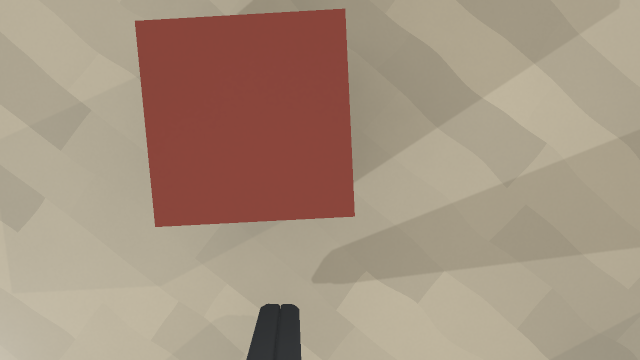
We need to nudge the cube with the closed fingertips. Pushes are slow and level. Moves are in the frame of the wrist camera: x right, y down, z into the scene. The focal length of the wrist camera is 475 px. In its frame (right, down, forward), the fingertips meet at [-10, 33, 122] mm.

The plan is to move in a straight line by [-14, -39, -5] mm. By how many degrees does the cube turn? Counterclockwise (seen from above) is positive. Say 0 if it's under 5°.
-19
